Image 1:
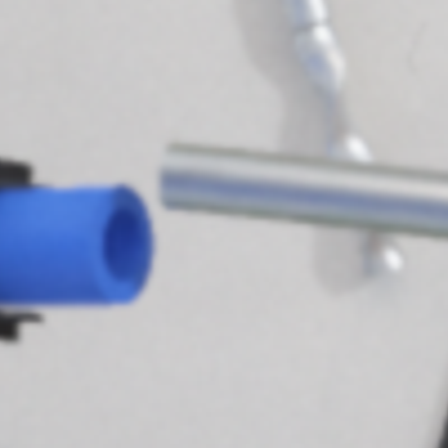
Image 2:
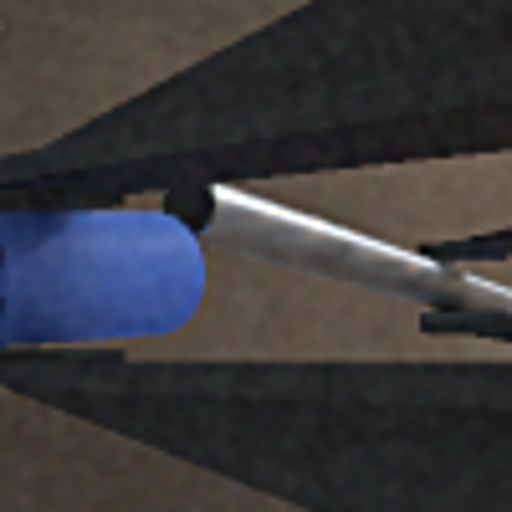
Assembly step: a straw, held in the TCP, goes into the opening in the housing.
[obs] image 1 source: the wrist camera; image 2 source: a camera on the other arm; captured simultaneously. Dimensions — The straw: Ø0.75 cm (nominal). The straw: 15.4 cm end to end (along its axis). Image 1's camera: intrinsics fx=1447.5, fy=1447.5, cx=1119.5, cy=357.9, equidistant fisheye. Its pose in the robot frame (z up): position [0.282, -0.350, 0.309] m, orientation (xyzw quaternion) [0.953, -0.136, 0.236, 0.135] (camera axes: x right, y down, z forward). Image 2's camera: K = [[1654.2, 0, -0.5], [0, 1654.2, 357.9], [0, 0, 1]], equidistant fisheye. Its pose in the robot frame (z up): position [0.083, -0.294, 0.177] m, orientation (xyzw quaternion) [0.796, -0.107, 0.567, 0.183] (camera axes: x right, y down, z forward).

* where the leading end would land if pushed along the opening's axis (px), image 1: (125, 177)
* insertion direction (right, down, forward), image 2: [-0.68, 0.06, -0.73]
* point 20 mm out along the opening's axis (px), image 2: (256, 270)
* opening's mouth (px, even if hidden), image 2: (154, 274)
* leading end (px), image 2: (187, 206)
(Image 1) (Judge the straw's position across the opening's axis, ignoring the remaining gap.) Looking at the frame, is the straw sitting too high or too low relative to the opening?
Too high
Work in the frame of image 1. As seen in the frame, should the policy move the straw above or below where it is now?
Below
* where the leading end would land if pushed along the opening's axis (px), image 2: (153, 205)
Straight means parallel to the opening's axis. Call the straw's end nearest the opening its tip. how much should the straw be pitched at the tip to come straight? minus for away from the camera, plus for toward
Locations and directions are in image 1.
-12°
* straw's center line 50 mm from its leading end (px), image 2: (333, 252)
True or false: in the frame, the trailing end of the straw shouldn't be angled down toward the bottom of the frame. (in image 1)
True
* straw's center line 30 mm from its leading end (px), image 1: (419, 202)
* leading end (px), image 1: (170, 175)
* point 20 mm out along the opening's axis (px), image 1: (269, 241)
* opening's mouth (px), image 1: (123, 244)
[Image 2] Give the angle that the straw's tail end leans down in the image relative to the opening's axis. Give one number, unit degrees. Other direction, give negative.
6
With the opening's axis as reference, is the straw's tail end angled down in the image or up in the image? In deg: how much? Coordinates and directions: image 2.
down, 6°
